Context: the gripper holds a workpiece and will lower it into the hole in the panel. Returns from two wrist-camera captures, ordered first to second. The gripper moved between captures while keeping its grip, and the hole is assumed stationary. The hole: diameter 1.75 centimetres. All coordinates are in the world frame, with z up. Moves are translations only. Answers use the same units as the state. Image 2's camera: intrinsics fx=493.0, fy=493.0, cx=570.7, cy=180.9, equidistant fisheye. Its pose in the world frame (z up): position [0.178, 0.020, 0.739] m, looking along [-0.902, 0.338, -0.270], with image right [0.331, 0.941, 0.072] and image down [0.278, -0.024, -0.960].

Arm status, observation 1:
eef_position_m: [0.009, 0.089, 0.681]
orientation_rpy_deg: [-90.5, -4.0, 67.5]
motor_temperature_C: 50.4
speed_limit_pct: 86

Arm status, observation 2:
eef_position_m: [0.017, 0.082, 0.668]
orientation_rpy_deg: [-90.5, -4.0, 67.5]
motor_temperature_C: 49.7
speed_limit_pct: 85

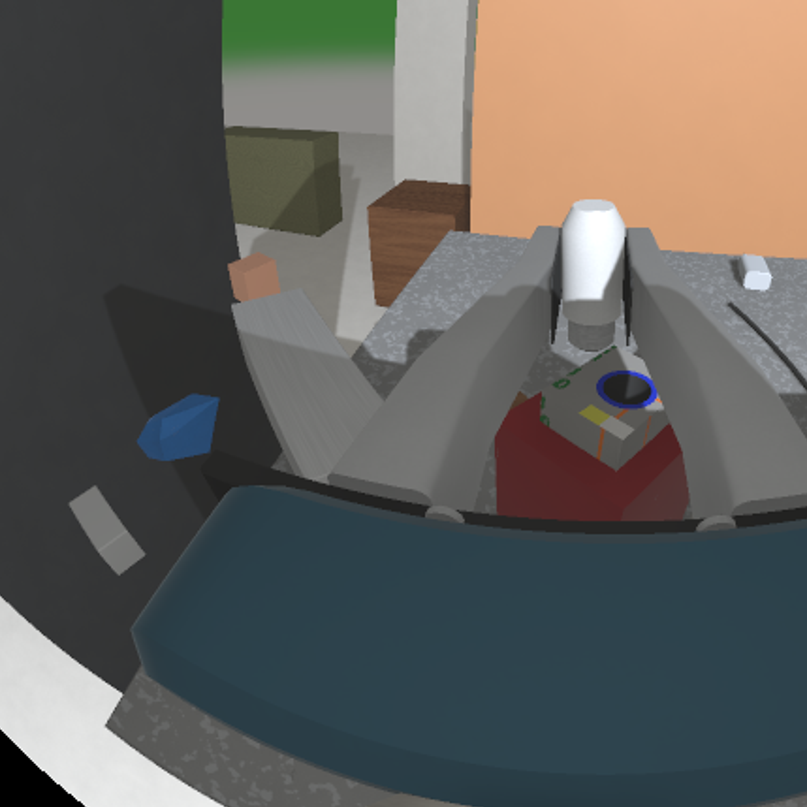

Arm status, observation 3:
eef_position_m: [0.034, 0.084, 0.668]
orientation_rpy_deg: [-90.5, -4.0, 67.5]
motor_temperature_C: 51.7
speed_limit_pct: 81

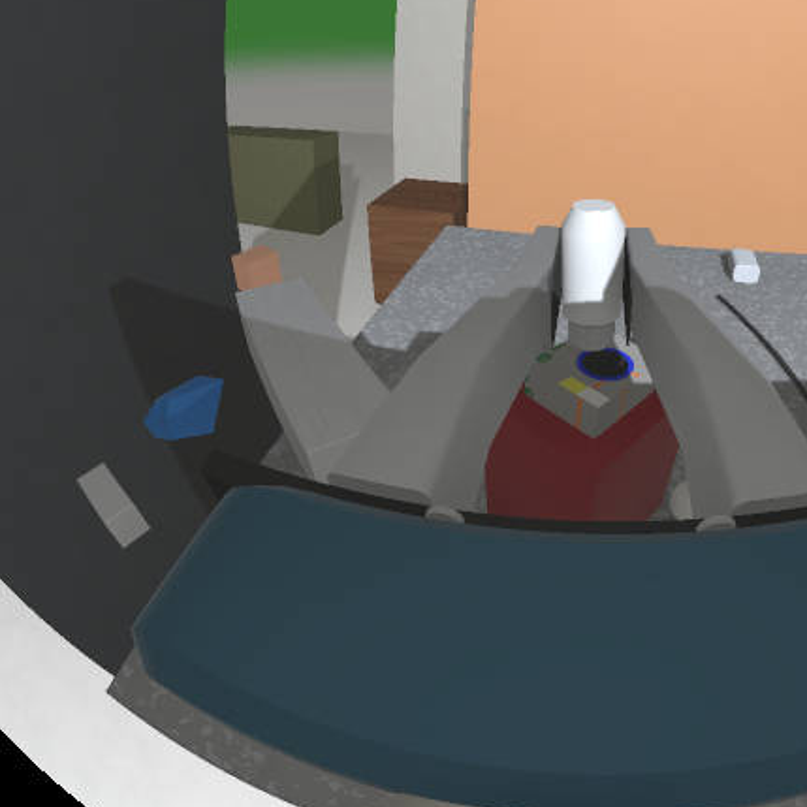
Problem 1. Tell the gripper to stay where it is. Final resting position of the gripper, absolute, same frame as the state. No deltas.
[0.034, 0.084, 0.668]
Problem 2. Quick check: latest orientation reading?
[-90.5, -4.0, 67.5]
